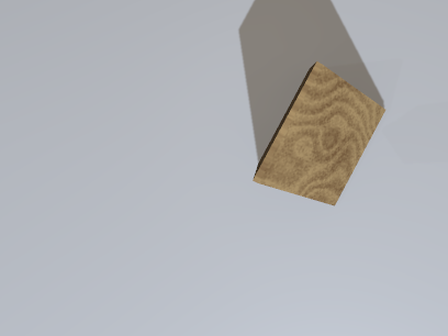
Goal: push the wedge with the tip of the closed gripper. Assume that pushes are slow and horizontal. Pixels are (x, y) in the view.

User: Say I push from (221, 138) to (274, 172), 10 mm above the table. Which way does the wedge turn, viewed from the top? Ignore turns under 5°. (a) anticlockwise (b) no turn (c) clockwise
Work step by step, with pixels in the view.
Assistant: In the view, it goes mostly right.
The center of mass is at (312, 132).
The push's line passes below the center of mass.
Pushing right, below the center of mass, turns it counterclockwise.
Answer: a
